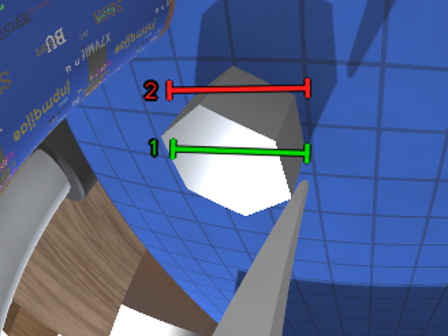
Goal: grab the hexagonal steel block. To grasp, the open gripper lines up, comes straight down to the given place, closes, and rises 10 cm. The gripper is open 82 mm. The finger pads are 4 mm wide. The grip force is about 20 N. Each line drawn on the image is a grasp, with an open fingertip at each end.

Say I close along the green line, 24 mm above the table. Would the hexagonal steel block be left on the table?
No
